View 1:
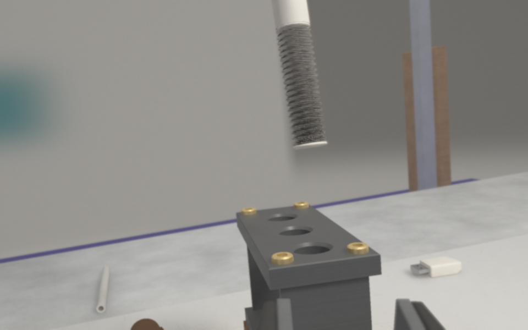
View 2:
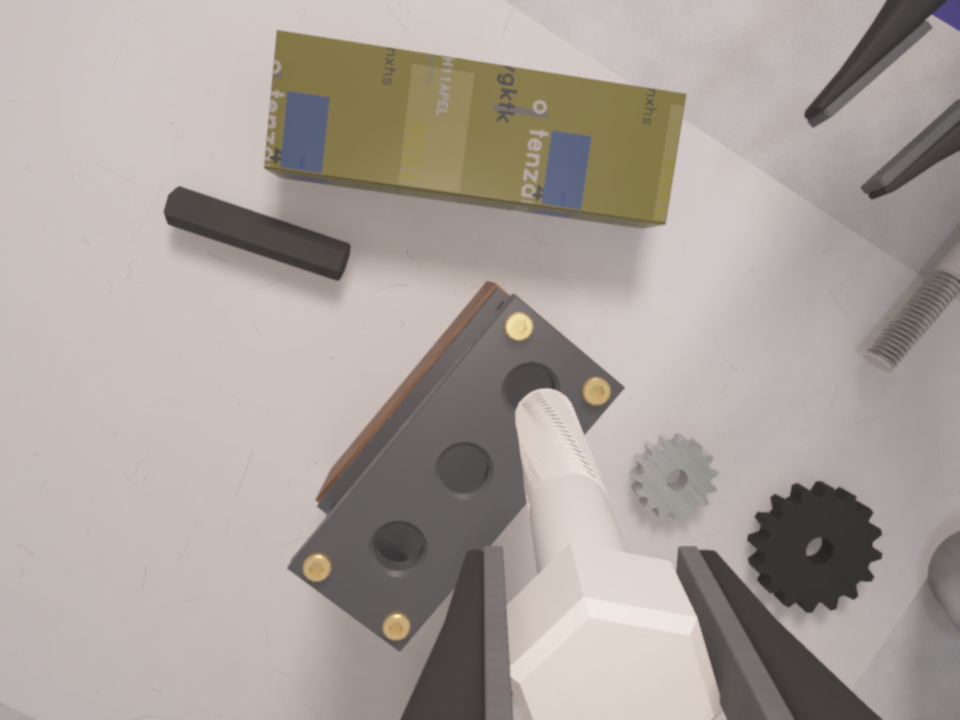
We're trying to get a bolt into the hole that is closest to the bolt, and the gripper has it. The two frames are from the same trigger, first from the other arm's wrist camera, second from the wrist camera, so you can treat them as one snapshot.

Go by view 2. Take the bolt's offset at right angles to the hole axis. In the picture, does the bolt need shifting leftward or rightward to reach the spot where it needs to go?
It needs shifting rightward.

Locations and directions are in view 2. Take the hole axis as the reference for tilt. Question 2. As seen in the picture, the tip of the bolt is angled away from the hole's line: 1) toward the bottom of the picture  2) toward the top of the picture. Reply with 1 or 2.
2

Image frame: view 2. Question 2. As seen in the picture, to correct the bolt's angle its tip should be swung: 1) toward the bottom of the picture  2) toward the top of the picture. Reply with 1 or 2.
1

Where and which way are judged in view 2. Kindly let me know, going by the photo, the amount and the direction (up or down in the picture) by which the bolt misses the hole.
Up, 1 mm

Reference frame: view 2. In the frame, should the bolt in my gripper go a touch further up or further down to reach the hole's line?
down

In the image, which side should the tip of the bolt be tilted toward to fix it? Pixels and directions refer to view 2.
Left

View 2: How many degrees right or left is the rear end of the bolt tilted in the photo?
4° left.

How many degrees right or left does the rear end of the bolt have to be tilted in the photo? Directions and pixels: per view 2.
4° right.
